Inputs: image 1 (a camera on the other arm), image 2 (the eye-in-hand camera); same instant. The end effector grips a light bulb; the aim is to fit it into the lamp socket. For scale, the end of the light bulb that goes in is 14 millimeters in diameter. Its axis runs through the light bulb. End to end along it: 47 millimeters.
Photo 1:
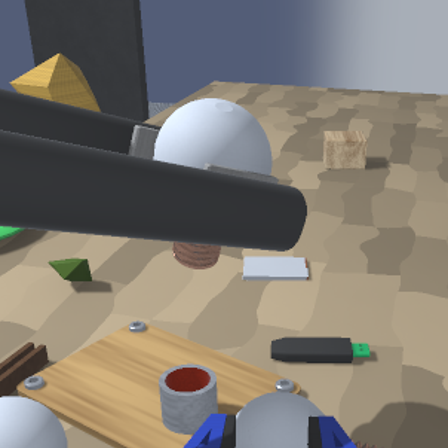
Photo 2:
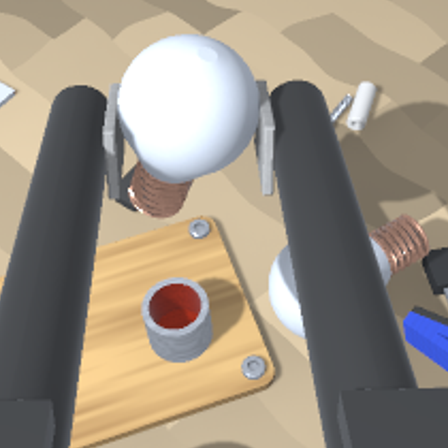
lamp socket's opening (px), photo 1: (187, 379)
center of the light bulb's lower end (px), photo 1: (195, 255)
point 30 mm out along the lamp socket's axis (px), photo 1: (182, 295)
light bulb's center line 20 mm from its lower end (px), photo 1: (206, 198)
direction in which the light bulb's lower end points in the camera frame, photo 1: [-0.25, 0.67, 0.69]
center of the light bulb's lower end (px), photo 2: (156, 196)
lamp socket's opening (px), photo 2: (174, 306)
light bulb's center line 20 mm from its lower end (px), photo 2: (175, 142)
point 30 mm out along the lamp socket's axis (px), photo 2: (161, 242)
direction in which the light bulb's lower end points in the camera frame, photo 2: [-0.26, 0.64, 0.72]
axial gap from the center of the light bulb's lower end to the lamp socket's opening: 41.6 mm
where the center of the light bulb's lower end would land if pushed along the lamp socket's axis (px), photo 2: (175, 289)
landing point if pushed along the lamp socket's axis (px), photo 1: (201, 374)
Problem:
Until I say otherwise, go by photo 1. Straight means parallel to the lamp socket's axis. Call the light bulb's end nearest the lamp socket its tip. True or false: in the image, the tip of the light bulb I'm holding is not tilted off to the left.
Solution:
False
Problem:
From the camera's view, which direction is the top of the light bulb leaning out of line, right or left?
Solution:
Right
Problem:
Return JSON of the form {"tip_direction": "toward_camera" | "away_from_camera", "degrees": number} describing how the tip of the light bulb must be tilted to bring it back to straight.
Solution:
{"tip_direction": "toward_camera", "degrees": 17}
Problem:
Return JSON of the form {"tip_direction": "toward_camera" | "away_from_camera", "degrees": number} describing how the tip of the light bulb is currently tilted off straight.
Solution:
{"tip_direction": "away_from_camera", "degrees": 17}
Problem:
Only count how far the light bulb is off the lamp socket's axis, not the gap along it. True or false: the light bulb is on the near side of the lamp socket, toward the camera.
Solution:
False
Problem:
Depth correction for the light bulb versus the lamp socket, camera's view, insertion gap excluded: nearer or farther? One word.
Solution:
nearer
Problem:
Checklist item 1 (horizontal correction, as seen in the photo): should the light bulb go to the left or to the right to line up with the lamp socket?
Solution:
Left
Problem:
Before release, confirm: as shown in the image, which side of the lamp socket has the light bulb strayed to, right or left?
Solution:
Right
